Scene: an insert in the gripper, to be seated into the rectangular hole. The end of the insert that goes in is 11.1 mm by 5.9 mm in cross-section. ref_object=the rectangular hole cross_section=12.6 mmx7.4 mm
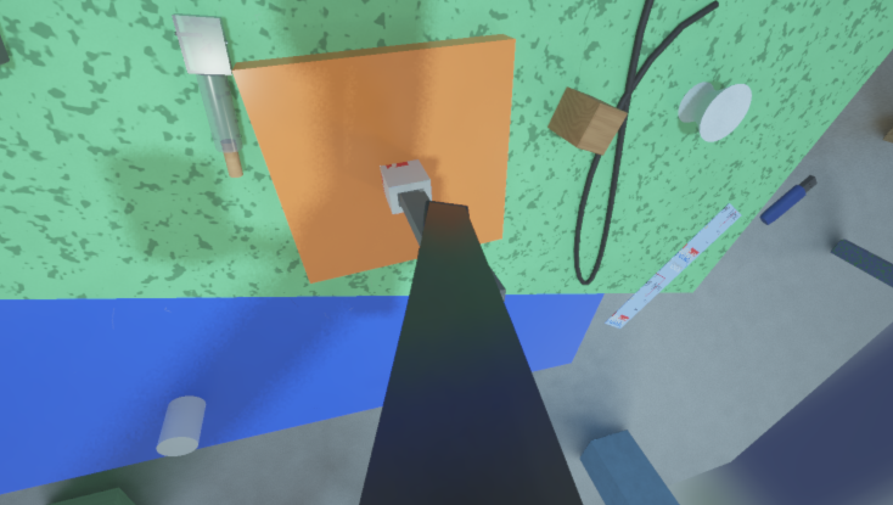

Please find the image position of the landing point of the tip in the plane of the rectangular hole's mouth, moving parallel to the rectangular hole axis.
(410, 192)

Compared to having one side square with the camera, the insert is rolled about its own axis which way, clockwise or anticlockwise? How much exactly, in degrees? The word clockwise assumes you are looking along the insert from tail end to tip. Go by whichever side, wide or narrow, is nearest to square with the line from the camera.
clockwise, 25°

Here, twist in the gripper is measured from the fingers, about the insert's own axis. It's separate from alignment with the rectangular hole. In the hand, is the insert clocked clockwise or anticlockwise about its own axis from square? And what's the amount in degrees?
anticlockwise, 6°

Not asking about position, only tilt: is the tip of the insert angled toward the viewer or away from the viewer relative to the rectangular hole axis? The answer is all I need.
away

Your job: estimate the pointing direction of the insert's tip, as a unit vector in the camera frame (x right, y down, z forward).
[-0.29, -0.50, 0.82]

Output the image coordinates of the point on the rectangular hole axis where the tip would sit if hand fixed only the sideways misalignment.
(414, 203)

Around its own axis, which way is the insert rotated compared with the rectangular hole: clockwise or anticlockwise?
clockwise

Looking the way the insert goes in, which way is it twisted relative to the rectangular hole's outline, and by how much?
Clockwise, 6°

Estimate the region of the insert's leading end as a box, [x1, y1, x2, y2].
[400, 191, 424, 205]

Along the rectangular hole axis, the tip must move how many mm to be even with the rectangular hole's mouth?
5.0 mm

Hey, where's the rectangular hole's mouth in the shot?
(411, 197)

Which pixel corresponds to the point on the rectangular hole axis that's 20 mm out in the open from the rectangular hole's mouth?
(422, 221)

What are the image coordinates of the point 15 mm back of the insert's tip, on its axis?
(420, 212)

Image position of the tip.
(412, 198)

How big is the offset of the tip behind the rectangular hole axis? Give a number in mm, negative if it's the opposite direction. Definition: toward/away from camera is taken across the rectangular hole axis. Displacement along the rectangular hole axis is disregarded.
-2.6

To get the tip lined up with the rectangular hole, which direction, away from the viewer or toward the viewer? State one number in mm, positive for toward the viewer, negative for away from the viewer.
-2.6
